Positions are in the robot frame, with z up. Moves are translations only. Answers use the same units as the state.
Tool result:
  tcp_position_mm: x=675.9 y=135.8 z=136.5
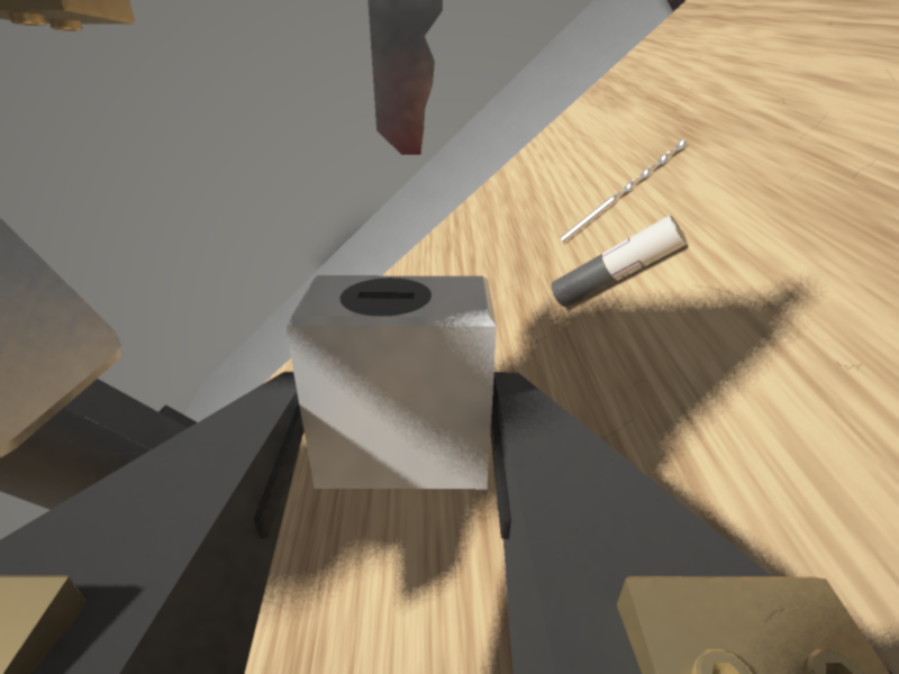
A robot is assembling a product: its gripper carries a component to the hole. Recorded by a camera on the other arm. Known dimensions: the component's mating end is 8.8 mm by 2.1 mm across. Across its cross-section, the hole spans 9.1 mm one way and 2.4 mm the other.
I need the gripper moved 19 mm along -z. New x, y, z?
x=675.9 y=135.8 z=117.5
